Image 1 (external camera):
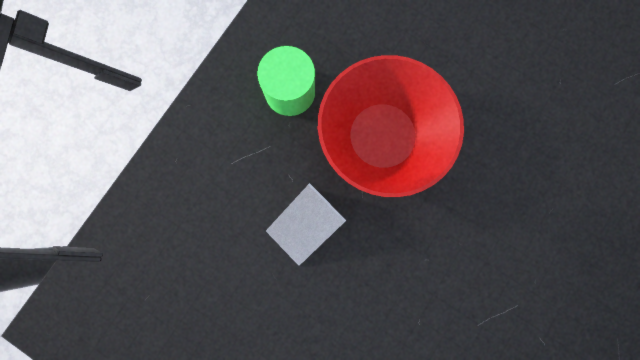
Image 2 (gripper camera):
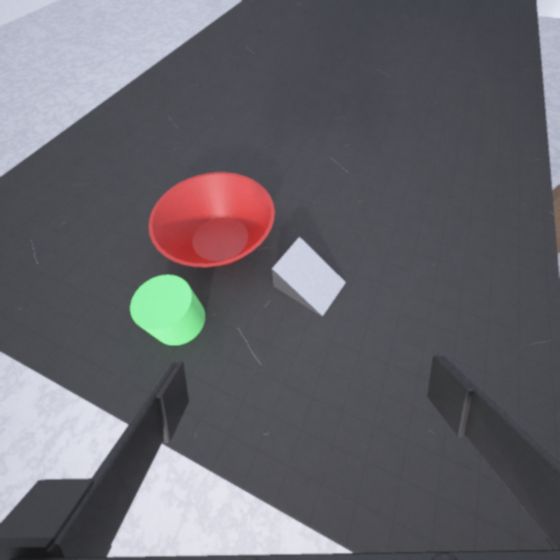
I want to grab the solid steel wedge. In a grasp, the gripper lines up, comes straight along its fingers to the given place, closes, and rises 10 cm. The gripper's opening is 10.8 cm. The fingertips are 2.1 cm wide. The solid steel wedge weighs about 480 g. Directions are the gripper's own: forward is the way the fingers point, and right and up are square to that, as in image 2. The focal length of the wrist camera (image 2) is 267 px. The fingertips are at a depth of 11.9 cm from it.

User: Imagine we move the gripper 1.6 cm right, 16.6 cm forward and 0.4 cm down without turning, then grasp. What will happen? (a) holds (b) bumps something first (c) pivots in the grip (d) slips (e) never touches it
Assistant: d

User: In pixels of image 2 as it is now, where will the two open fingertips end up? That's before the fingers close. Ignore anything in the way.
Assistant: (255, 284) and (358, 281)
